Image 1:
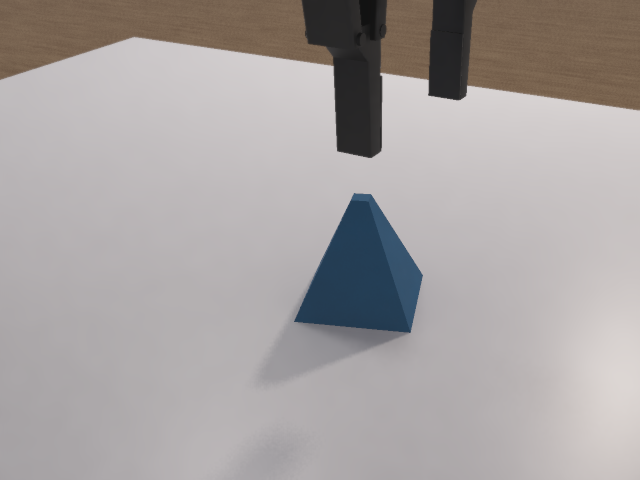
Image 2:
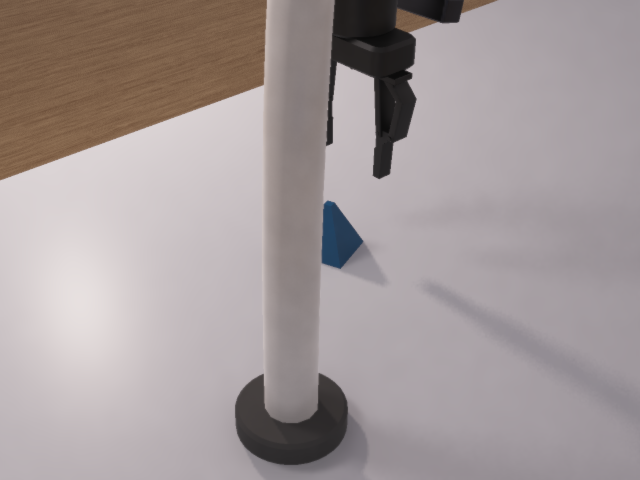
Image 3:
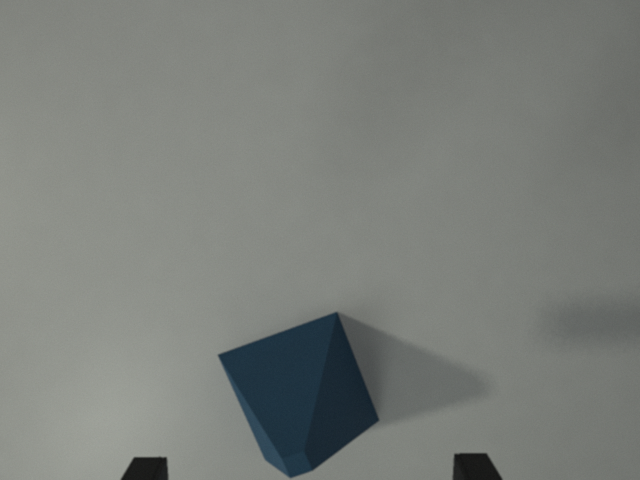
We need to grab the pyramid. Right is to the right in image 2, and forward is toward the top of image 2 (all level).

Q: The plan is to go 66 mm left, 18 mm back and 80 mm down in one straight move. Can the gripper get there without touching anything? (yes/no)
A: yes
